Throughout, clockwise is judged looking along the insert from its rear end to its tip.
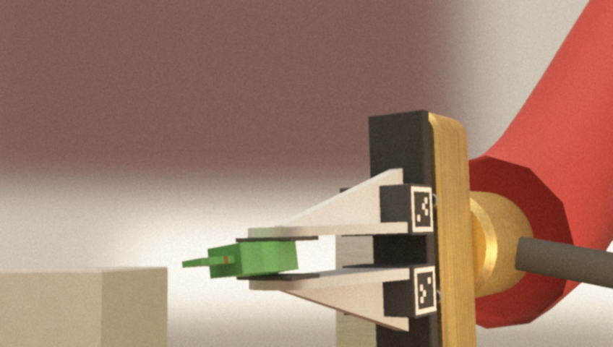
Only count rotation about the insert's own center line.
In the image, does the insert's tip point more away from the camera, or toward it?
Toward
